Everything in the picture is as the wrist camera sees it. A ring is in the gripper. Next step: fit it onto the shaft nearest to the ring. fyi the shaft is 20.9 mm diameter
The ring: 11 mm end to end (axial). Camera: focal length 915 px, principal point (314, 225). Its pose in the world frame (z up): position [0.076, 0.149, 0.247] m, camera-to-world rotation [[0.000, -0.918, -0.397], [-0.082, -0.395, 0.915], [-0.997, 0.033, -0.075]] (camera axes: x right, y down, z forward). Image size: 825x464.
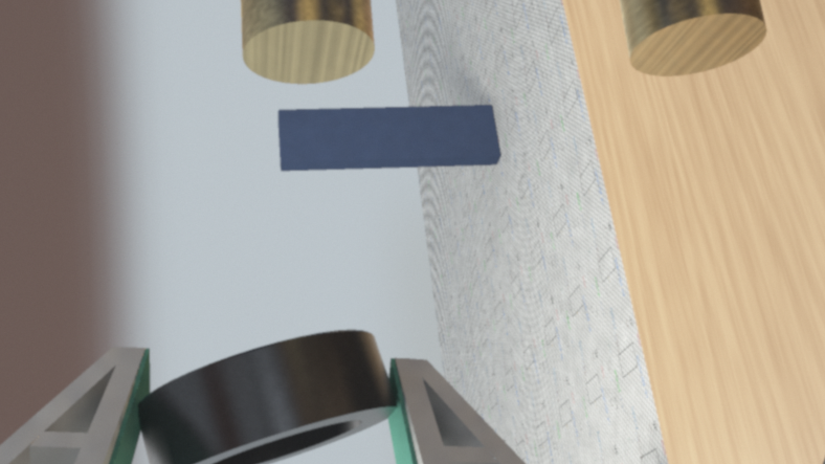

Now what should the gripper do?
Swing the ring's tail end 14° to the left, pivoting on its leading end. Move the ring 10.0 mm to the right and 1.6 mm toward the viewer. Then guide it straight on.

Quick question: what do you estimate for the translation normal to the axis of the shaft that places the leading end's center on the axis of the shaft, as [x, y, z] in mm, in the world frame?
[1.3, -1.6, -9.9]

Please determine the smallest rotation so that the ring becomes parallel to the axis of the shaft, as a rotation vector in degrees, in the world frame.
[-9, 11, -2]

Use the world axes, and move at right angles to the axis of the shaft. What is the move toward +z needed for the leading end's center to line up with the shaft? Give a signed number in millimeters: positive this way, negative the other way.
-9.9

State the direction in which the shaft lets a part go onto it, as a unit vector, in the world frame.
[0.76, 0.65, 0.00]

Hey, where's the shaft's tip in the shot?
(308, 54)

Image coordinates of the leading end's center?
(257, 374)

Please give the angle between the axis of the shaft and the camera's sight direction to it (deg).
62

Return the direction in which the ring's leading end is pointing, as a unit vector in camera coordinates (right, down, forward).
[-0.30, -0.90, 0.31]

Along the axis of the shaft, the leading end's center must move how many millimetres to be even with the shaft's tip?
49.6 mm

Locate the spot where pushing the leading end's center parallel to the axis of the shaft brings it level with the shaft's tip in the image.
(246, 61)
